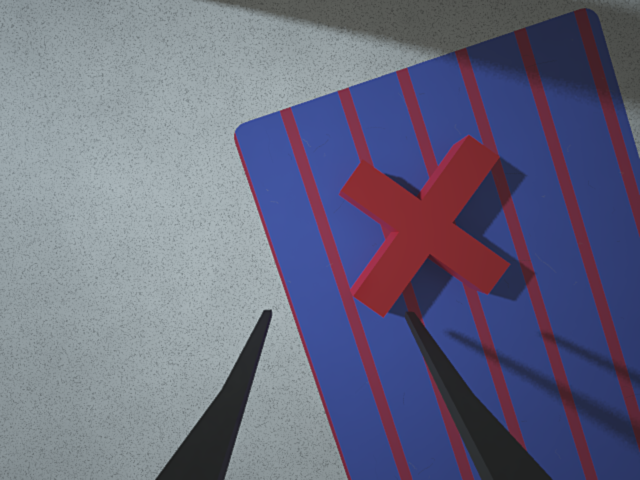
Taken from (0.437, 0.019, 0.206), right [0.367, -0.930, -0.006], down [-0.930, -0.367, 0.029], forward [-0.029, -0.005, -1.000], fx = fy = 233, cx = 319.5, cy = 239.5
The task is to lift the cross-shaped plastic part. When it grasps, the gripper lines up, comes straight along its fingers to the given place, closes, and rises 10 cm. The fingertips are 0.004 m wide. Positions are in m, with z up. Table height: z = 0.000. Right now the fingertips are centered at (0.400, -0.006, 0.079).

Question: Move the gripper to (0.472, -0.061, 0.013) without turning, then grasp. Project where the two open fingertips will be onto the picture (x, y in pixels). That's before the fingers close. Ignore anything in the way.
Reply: (383, 229) and (471, 230)

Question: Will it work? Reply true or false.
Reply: true
